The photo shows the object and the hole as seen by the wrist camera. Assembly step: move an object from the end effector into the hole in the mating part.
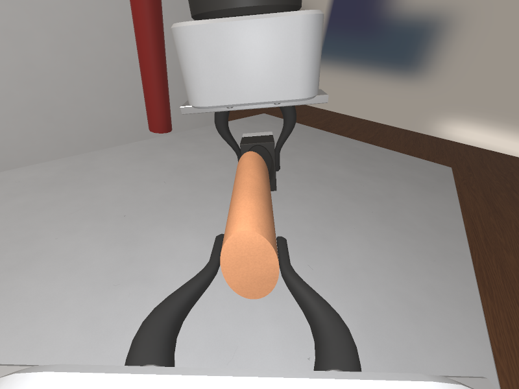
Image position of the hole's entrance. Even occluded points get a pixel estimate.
[259, 169]
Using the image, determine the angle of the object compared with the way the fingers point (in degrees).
3
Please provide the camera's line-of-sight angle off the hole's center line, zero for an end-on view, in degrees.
21
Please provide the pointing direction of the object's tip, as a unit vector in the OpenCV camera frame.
[-0.01, -0.50, 0.86]
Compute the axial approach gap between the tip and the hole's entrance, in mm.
30
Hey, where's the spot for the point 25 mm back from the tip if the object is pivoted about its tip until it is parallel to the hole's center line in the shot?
[252, 192]
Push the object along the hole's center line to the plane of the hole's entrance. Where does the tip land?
[253, 163]
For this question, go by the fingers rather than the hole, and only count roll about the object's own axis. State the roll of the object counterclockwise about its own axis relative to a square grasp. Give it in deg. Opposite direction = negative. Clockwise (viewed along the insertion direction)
+9
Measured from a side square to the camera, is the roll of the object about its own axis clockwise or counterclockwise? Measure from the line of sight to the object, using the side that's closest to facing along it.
Counterclockwise
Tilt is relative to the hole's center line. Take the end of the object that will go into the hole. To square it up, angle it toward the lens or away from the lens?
Away from the lens
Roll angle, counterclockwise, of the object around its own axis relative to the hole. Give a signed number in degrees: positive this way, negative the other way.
+1
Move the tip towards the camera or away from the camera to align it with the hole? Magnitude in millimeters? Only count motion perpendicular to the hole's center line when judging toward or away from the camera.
5 mm away
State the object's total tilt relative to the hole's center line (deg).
3
